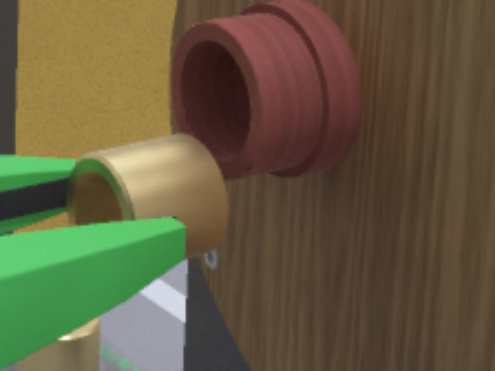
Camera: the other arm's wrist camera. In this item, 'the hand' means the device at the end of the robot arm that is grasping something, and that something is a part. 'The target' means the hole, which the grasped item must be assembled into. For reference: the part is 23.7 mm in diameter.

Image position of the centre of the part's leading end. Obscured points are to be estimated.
[190, 193]
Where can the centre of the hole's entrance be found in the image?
[214, 100]
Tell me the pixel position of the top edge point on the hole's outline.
[201, 41]
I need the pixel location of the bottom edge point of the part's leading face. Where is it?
[203, 253]
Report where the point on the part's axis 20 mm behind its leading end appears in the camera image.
[107, 214]
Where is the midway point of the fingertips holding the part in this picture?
[140, 206]
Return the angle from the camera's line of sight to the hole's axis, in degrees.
56°
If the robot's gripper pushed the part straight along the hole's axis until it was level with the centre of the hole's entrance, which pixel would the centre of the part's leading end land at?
[220, 186]
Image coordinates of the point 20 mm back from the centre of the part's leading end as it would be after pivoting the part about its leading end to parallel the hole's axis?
[104, 211]
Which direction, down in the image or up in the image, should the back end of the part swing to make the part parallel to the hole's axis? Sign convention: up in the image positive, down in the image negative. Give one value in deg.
2
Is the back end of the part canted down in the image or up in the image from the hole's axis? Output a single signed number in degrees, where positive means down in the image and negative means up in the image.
2
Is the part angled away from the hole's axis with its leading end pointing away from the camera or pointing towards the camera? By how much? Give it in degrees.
Away, 3°
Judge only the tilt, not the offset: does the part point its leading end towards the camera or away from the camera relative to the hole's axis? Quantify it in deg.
Away, 3°
